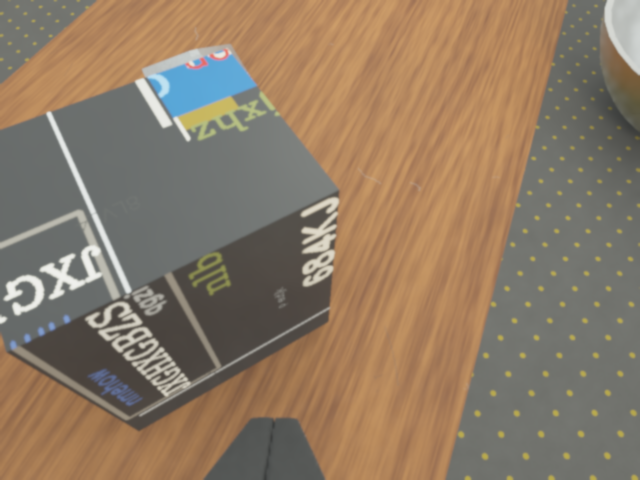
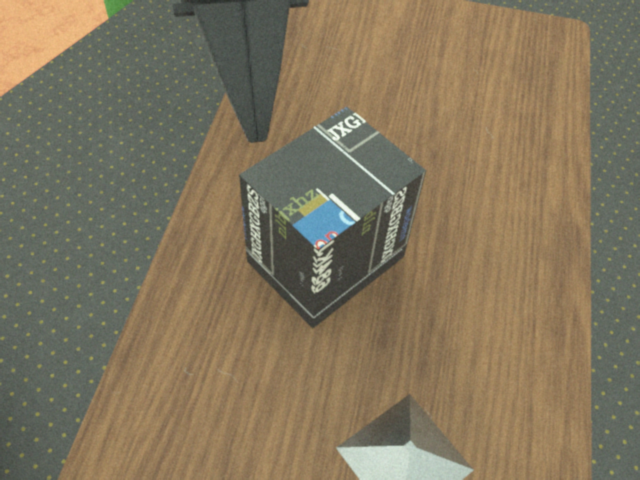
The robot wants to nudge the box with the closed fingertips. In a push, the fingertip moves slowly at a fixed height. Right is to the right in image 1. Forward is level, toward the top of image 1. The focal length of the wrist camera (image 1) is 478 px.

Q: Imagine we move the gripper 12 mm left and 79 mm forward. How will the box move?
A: It slides, and turns counterclockwise by about 35° (seen from above).

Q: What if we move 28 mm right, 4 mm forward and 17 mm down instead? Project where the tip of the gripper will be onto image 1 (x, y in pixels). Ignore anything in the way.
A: (371, 423)
